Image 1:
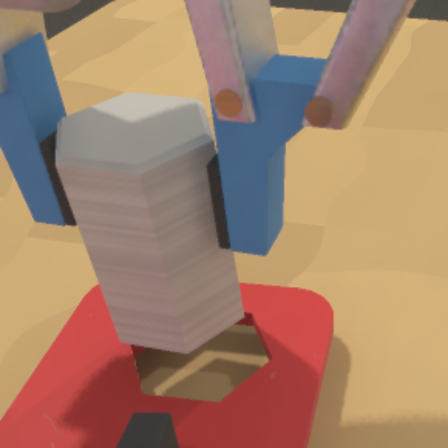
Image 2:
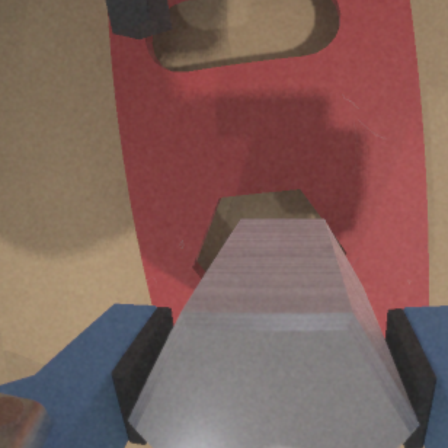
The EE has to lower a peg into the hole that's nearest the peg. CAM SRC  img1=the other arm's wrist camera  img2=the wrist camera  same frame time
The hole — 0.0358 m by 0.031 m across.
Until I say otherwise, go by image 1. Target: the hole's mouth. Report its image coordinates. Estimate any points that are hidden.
[200, 350]
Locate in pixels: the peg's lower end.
[180, 310]
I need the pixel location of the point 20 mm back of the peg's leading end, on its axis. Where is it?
[162, 240]
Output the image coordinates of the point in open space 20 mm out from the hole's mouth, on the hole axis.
[187, 285]
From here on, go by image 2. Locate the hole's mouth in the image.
[268, 260]
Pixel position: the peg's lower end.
[283, 285]
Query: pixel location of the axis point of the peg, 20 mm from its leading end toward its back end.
[279, 328]
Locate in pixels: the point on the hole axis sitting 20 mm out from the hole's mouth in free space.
[259, 296]
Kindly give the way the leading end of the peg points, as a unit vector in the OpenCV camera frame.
[-0.01, -0.21, 0.98]
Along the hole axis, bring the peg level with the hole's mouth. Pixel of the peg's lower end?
[285, 267]
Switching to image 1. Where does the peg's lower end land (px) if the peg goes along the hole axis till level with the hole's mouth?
[188, 343]
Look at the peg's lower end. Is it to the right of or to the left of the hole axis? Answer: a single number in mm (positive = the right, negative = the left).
-2.5
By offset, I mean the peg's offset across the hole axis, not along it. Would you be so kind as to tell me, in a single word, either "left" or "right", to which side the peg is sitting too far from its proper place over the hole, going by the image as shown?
left
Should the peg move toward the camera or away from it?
toward
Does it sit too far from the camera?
Yes.
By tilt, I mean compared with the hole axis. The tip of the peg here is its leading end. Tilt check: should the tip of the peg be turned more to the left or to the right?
left
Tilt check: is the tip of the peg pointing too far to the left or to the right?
right
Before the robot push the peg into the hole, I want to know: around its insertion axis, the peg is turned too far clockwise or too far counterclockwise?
Too far clockwise
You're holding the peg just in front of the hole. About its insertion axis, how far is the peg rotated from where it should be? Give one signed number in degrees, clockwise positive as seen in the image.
+6°
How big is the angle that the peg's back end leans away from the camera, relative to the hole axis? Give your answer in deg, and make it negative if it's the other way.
-1
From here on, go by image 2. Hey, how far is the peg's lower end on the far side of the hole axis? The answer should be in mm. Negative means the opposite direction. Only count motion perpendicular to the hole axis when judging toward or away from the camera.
0.8
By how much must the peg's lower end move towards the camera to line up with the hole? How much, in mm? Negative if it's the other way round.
0.8
